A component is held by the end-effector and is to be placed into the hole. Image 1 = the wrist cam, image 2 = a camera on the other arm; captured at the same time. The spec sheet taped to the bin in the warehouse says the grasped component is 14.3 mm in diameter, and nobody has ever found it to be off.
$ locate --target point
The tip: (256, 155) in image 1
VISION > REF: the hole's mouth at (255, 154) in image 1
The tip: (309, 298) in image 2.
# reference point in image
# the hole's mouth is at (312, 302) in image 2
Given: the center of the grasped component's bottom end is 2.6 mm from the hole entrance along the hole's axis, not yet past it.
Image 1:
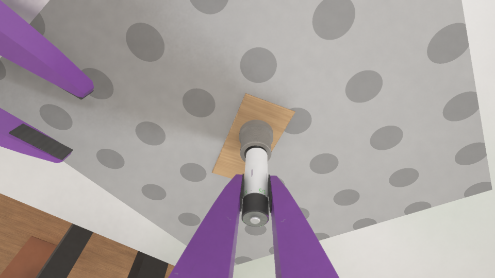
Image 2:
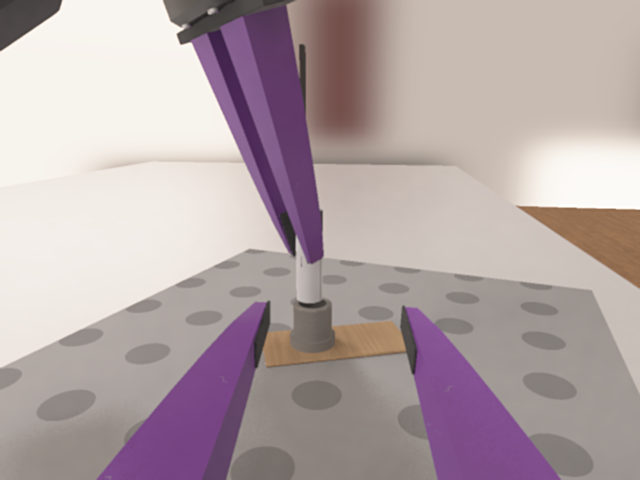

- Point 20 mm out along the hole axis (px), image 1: (255, 175)
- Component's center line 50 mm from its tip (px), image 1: (255, 219)
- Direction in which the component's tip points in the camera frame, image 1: [0.04, -0.61, 0.79]
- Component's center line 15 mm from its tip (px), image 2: (309, 272)
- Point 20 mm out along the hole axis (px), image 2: (312, 268)
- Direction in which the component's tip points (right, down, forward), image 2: [0.00, 0.97, 0.25]
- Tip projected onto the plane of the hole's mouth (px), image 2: (309, 303)
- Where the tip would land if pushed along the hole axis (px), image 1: (256, 152)
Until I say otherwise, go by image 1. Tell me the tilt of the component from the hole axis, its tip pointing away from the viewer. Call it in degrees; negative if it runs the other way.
0
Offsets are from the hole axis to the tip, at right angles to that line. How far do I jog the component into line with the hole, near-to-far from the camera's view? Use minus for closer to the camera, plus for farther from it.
+1 mm
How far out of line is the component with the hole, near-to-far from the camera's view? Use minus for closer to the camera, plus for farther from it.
-1 mm
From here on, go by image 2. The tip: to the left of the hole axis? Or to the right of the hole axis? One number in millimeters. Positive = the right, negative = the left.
-2
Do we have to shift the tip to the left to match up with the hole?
No
